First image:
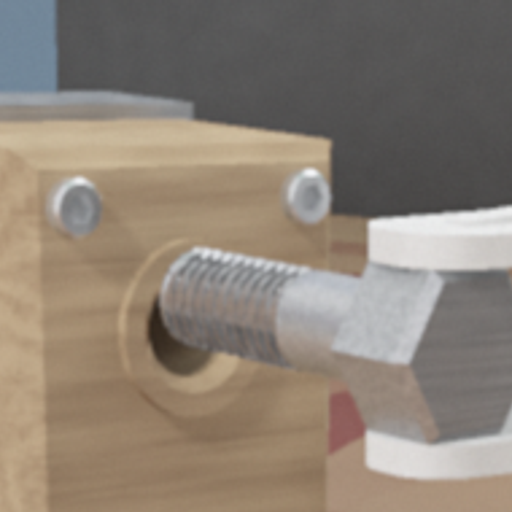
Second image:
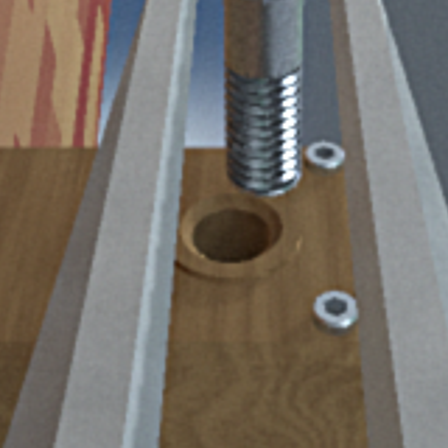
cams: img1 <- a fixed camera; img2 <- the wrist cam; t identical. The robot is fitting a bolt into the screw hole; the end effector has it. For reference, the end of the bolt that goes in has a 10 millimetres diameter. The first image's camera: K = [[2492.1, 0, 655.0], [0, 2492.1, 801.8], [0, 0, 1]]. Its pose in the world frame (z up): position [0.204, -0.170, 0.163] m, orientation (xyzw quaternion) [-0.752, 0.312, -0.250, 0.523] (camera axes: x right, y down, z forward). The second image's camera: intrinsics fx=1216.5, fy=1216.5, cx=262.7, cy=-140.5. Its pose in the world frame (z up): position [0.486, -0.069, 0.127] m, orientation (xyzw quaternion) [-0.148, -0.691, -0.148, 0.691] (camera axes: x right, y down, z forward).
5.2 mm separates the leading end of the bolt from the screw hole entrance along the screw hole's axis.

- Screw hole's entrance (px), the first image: (197, 328)
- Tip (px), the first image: (198, 297)
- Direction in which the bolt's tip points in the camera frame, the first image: [-0.73, -0.26, 0.63]
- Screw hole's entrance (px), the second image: (231, 226)
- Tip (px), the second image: (263, 174)
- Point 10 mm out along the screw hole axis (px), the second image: (230, 164)
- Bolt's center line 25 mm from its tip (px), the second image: (263, 9)
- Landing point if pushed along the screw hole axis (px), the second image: (263, 206)
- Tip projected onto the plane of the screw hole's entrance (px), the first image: (166, 290)

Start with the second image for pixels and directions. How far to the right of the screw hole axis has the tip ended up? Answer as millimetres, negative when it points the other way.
4

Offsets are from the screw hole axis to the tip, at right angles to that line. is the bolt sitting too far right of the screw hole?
yes

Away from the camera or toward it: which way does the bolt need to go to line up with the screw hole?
toward

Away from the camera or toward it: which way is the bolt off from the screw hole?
away

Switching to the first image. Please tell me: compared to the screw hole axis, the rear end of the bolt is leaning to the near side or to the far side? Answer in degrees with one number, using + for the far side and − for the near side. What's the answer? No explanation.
0
